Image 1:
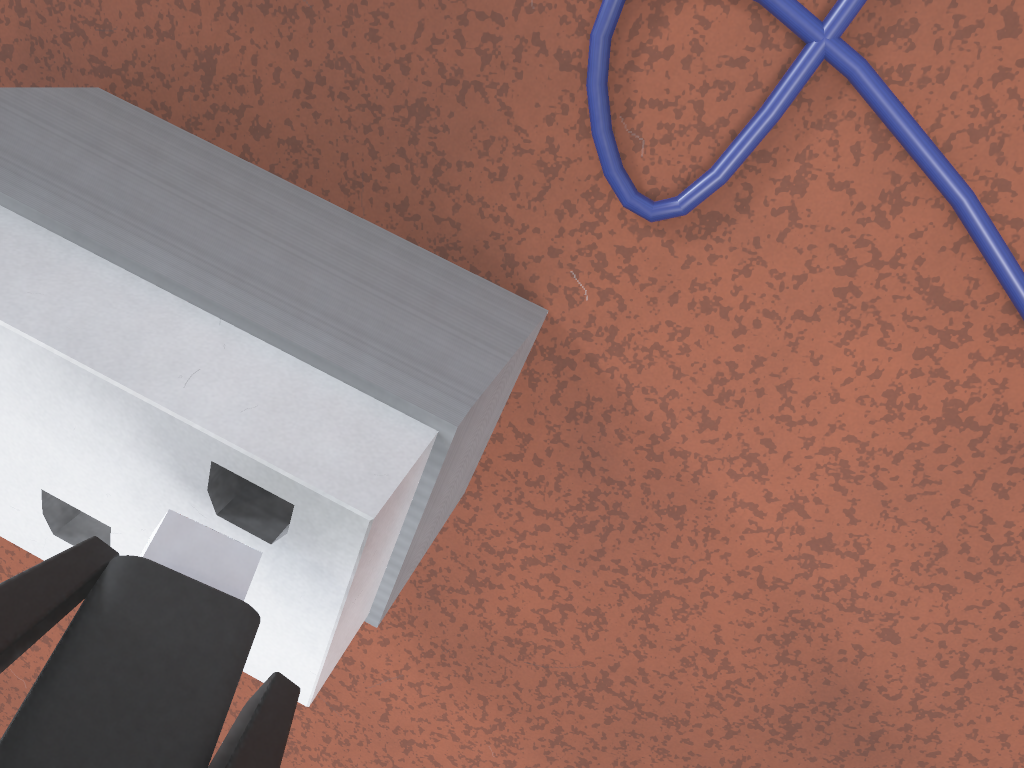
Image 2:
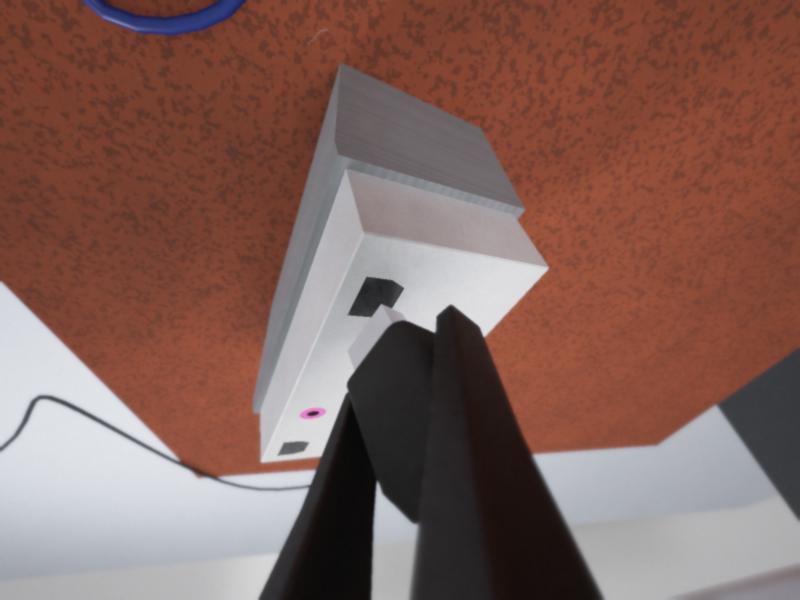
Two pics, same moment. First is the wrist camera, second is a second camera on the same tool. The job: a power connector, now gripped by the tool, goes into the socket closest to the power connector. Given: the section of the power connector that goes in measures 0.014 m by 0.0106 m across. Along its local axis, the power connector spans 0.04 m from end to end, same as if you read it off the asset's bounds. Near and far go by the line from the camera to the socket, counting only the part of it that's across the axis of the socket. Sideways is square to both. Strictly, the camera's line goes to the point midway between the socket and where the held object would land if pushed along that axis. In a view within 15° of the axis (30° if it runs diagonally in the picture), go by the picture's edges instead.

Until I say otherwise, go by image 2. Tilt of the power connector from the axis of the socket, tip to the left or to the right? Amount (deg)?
Left, 9 degrees
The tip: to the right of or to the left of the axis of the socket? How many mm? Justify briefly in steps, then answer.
Tip at (381, 334), socket at (377, 299)
Gap along the axis ≈ 11.1 mm
Pushed straight in, it lands at (372, 298)
Its miss has a component of 4.1 px to the left
Scale that way ≈ 3.99 px/mm
Offset = 4.1 / 3.99 = 1.0 mm
Answer: Left, 1.0 mm
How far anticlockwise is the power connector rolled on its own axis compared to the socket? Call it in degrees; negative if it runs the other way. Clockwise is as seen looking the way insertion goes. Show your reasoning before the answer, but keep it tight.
Across its tip, its midline runs from (365, 356) to (398, 311)
Matched to the socket, that would run from (373, 357) to (390, 309)
So it's rolled about 18° clockwise
Answer: -18
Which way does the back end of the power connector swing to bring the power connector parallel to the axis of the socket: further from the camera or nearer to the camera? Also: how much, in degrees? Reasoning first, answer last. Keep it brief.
If it were straight, the power connector would be seen about 57° from end-on
It's seen about 42° from end-on
Its back end leans 57 - 42 = 15° nearer to the camera, so its tip points further from the camera
Answer: Further, 15 degrees
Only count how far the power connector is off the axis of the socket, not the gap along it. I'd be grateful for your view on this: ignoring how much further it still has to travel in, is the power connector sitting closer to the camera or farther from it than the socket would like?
closer
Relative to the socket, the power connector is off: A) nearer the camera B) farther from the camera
A
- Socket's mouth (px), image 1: (248, 506)
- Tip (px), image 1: (202, 549)
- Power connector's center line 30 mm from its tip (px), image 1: (102, 760)
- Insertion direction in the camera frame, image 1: [0.32, -0.49, 0.81]
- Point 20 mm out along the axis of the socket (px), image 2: (395, 367)
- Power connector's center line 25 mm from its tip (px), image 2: (423, 416)
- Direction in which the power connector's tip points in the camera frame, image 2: [-0.36, -0.54, 0.76]
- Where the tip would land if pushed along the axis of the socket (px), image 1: (249, 501)
